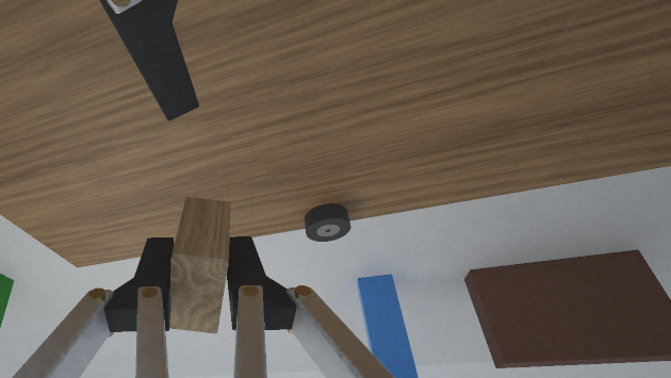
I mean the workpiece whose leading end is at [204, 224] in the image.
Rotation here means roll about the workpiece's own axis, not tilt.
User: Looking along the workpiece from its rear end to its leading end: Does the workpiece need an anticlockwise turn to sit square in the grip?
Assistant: no
